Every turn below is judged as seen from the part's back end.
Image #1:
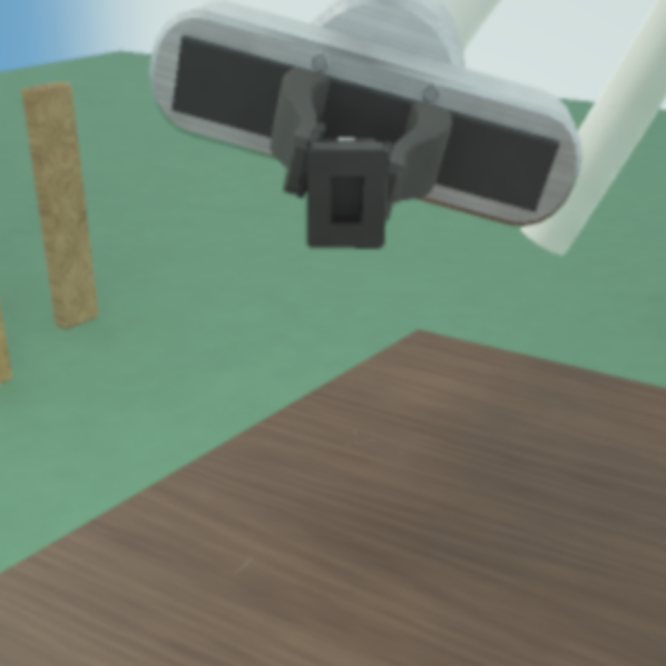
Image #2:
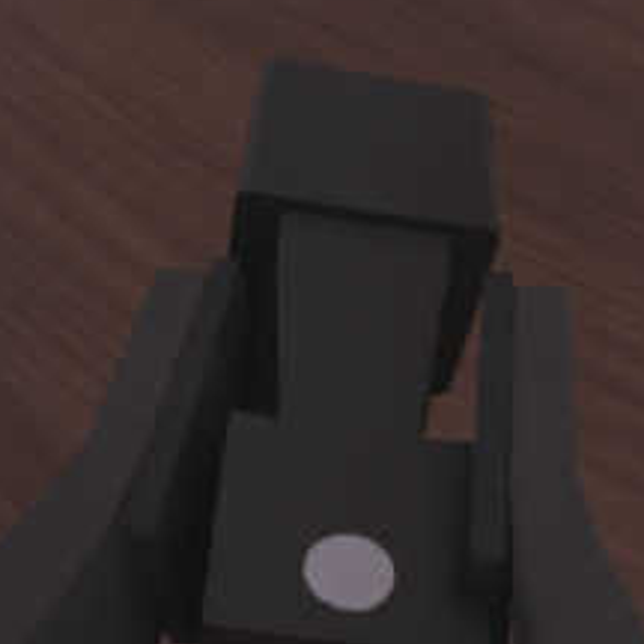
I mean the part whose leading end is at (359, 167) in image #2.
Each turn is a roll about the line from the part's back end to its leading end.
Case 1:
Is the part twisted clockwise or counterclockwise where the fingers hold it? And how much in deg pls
13° clockwise
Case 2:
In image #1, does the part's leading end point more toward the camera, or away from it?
Toward
